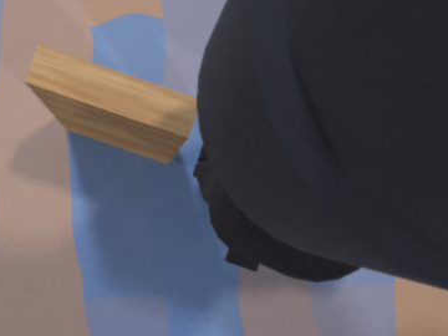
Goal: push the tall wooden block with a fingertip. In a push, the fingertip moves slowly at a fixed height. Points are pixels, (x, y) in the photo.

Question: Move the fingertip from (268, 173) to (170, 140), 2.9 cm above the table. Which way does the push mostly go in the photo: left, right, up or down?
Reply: left

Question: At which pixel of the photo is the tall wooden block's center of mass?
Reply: (117, 118)

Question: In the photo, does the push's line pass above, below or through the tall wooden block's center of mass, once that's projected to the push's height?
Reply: Through it

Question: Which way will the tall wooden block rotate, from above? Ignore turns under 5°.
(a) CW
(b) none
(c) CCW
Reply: b
